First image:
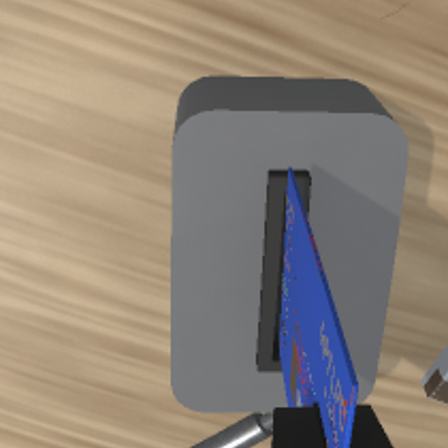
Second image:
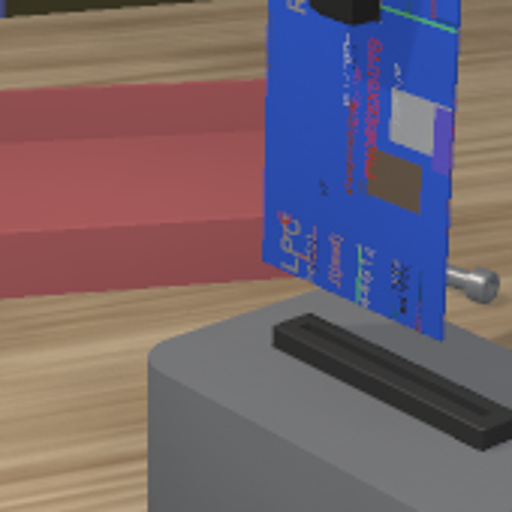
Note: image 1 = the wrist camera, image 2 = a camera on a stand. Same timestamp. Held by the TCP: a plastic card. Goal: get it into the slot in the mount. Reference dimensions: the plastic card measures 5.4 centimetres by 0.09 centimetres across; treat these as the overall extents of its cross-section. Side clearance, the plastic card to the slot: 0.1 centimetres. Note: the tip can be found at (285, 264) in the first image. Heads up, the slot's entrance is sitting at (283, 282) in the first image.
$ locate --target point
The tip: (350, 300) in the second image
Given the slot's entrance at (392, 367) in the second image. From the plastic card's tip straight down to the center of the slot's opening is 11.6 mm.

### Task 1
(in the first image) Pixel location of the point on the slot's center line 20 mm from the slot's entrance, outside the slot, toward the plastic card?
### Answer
(290, 320)

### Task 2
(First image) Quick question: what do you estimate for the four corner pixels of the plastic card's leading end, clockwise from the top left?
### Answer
(287, 172), (291, 172), (282, 344), (279, 344)

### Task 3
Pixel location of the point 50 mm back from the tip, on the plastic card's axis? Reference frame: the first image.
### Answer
(310, 381)

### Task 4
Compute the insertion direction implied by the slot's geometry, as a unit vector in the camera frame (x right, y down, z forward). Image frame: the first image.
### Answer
[0.00, -0.29, 0.96]

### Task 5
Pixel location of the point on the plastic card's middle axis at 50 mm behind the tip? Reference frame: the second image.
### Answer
(358, 74)

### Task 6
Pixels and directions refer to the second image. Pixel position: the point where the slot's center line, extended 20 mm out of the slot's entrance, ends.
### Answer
(396, 279)

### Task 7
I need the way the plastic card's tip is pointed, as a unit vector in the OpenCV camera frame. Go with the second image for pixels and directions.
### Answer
[-0.07, 0.93, 0.35]

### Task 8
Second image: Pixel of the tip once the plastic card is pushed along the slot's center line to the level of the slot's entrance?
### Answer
(348, 350)

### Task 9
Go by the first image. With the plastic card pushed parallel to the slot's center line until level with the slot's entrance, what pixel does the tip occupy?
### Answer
(281, 244)

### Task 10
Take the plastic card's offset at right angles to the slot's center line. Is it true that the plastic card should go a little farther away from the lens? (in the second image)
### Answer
No

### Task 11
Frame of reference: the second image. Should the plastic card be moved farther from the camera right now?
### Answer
No

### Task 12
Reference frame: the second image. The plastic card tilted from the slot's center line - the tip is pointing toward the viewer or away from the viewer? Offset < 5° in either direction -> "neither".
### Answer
neither

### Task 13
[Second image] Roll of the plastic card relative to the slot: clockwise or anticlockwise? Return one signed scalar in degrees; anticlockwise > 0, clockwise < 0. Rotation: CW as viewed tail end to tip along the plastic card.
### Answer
1

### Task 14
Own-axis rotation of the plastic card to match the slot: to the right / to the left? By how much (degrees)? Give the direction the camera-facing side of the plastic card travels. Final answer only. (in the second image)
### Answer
left, 1°
